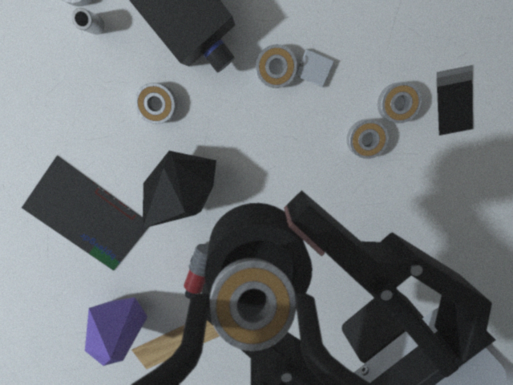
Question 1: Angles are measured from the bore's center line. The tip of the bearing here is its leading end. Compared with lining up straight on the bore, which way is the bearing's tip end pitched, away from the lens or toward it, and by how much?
Away from the lens, 24°
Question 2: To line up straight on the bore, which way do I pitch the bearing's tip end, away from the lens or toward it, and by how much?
Toward the lens, 24°
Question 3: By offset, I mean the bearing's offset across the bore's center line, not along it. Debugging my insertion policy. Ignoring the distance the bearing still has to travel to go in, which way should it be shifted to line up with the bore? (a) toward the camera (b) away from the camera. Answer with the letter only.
a
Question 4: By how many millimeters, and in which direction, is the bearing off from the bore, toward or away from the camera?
0.7 mm away from the camera
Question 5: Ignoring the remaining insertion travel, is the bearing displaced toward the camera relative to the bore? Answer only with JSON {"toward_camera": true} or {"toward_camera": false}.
{"toward_camera": false}
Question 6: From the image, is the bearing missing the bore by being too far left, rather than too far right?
Yes
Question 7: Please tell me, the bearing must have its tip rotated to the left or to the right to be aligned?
To the right.
